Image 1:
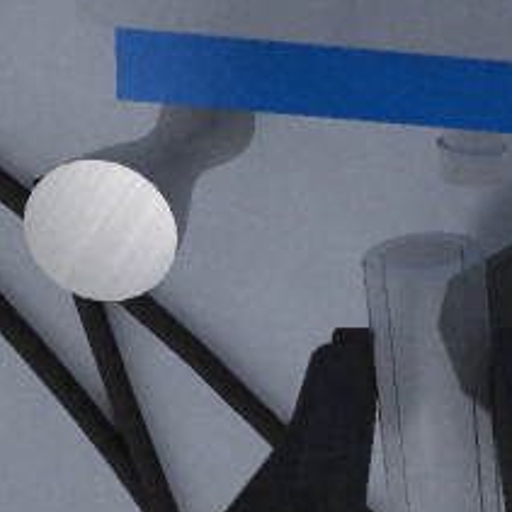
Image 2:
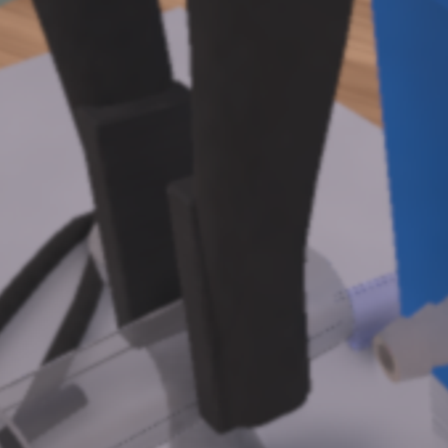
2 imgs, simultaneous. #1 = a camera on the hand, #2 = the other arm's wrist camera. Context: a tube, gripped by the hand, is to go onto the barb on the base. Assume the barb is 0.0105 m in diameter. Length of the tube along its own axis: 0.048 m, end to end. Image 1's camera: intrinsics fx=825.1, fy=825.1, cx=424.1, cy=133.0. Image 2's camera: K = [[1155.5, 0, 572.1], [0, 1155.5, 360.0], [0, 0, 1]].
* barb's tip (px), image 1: [468, 177]
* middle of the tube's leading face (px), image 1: [422, 253]
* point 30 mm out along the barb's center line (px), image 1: [449, 357]
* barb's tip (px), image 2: [386, 359]
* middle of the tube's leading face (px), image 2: [319, 293]
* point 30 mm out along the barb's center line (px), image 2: [208, 443]
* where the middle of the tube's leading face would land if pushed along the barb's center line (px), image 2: [358, 276]
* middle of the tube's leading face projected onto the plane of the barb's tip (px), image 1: [427, 206]
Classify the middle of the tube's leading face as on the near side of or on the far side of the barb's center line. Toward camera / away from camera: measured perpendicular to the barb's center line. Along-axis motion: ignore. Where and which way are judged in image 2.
near side
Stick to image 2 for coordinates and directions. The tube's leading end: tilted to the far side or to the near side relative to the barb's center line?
far side
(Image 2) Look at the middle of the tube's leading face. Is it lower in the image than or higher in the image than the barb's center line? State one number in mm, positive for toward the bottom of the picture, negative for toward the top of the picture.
-13.4
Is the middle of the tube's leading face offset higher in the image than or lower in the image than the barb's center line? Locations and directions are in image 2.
higher
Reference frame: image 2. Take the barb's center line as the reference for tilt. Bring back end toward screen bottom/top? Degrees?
Toward screen top, 4.5°
